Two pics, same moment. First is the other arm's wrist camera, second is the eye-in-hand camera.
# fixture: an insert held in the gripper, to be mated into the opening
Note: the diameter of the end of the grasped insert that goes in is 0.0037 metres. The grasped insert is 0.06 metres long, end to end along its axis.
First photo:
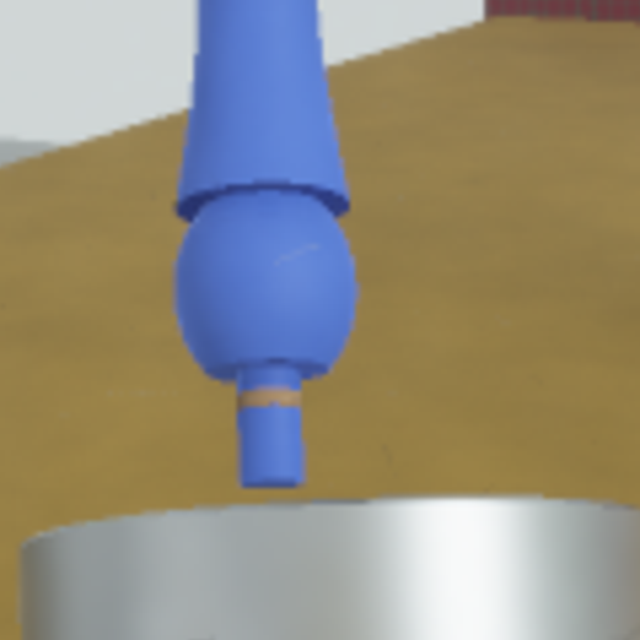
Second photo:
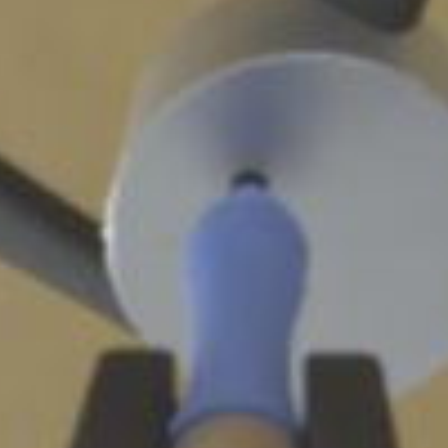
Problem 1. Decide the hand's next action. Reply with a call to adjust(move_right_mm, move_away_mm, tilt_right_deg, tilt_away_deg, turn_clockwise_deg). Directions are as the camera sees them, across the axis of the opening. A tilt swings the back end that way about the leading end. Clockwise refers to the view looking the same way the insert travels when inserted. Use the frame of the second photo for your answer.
adjust(0.0, 0.0, 0, 0, 0)
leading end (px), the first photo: (272, 484)
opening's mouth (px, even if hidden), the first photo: (274, 529)
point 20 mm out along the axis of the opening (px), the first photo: (263, 194)
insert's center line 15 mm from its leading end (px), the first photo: (263, 233)
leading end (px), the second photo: (250, 201)
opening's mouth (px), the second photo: (250, 190)
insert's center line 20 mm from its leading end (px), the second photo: (244, 300)
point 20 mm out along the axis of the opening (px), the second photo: (244, 286)
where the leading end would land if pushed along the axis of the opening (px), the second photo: (250, 190)
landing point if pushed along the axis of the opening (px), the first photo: (273, 529)
